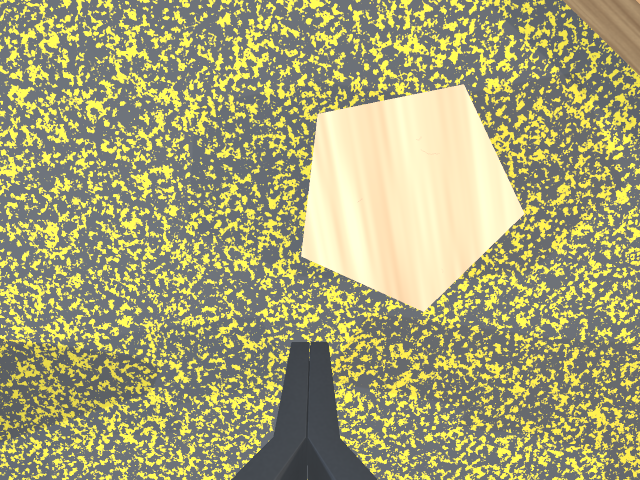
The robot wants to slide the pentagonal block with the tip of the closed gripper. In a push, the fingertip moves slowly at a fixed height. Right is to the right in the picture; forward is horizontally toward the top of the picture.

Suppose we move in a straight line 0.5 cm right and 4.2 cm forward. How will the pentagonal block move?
It slides, and turns clockwise by about 35° (seen from above).
